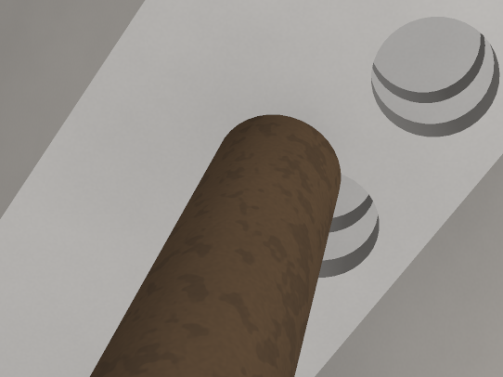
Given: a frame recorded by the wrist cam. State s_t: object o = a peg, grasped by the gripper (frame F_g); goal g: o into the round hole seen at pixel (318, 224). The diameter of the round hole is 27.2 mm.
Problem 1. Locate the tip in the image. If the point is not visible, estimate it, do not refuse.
(277, 172)

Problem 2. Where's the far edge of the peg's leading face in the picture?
(272, 227)

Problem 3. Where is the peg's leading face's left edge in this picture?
(215, 162)

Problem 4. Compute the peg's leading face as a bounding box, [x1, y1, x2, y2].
[216, 114, 340, 228]

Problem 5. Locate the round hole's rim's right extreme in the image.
(378, 231)

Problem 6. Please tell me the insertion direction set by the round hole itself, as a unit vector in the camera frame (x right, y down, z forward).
[0.03, -0.28, 0.96]

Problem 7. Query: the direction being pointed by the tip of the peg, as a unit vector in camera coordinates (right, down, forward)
[0.14, -0.31, 0.94]

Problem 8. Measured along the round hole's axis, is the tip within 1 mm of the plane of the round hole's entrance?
no

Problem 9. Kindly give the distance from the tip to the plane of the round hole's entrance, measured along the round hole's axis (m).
0.0076

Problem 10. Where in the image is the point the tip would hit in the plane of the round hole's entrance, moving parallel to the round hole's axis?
(280, 156)

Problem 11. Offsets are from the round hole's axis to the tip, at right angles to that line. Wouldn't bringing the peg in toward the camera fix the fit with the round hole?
No

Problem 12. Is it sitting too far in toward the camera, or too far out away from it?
Too far in toward the camera

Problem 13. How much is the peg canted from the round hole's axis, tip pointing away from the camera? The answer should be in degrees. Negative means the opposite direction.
-3

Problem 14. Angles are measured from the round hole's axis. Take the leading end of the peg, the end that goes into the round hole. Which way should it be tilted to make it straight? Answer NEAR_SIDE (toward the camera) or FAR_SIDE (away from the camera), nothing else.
FAR_SIDE

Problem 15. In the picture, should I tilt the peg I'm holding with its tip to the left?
Yes

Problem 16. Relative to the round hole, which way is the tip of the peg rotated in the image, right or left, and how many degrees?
Right, 6 degrees
